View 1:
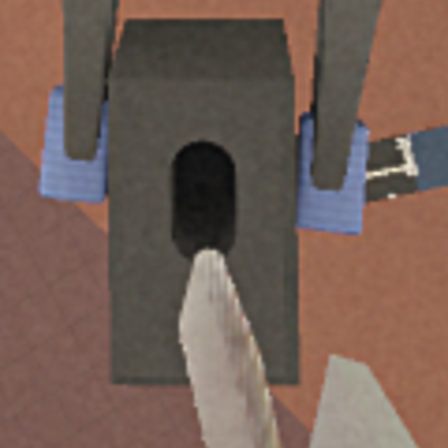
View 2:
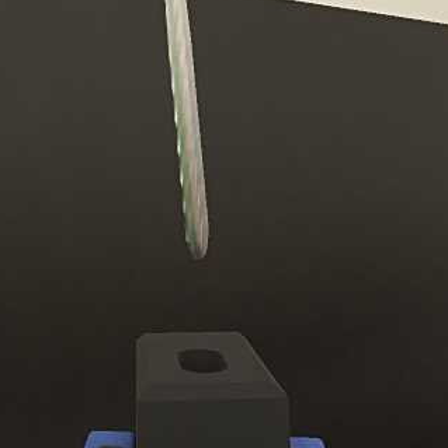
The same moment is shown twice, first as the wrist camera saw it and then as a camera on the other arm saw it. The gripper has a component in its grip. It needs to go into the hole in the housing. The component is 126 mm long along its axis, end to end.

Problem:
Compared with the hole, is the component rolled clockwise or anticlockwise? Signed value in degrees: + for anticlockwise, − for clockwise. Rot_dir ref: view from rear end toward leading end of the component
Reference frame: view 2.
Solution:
-16
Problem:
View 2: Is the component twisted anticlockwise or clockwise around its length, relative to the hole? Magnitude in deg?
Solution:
clockwise, 16°
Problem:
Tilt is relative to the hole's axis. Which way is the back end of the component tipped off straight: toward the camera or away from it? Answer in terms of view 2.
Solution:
The back end is tipped toward the camera.
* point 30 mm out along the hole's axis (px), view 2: [198, 196]
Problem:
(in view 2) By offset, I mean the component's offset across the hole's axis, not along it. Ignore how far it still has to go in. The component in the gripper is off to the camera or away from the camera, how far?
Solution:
Away from the camera, 4 mm.
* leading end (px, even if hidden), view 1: [198, 287]
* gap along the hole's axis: 19 mm
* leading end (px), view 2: [199, 254]
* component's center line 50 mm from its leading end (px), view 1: [240, 422]
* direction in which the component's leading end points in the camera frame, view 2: [0.09, 0.99, -0.04]
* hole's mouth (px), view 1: [203, 201]
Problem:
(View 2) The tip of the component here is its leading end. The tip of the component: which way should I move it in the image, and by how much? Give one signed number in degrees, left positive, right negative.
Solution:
4°
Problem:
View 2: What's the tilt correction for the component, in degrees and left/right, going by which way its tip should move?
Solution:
4° left
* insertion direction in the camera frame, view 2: [0.01, 0.99, -0.17]
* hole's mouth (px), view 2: [201, 360]
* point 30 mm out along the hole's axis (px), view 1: [199, 287]
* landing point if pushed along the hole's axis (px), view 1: [200, 234]
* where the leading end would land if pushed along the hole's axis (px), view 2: [201, 354]
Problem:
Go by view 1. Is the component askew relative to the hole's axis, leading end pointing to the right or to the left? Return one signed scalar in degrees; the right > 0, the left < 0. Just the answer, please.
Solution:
-5
